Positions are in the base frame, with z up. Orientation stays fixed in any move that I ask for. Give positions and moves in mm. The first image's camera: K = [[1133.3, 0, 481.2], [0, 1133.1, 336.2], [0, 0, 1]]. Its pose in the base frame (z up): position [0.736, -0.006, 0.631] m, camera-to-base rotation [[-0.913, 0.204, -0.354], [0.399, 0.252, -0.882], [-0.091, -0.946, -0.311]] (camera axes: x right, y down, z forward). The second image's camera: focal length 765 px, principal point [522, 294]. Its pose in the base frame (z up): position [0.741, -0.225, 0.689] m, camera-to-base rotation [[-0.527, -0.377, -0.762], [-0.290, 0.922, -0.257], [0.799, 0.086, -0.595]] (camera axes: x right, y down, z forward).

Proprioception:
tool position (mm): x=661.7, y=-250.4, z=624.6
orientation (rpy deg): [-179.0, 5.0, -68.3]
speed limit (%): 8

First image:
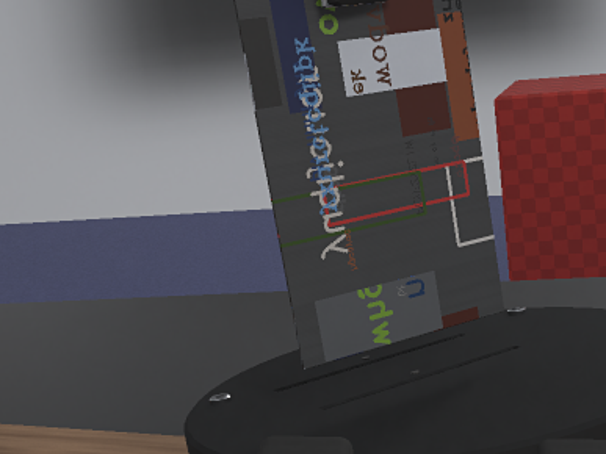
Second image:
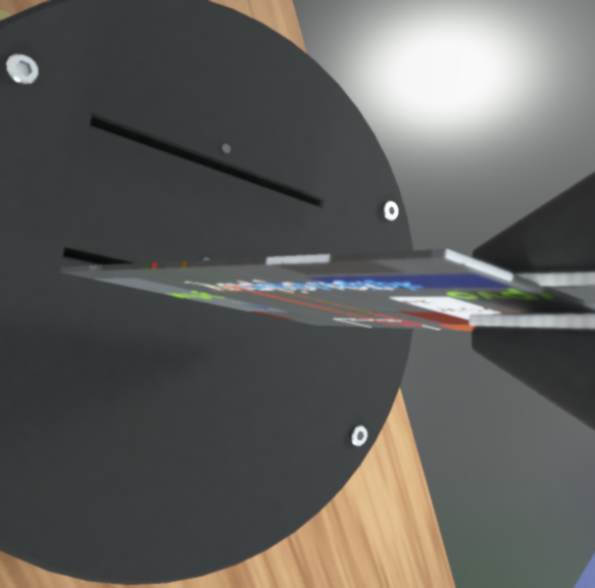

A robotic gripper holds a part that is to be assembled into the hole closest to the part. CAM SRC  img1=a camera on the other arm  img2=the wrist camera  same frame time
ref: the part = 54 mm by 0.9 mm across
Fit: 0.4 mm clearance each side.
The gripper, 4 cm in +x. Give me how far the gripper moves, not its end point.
x=40.0, y=0.0, z=0.0

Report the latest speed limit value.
8%
